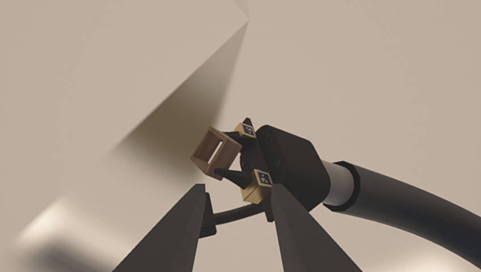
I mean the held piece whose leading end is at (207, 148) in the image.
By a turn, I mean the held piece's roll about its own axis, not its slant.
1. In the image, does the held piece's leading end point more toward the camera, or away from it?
Toward

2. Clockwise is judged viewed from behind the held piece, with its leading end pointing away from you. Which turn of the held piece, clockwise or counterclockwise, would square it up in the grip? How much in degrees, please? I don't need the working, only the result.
28° counterclockwise
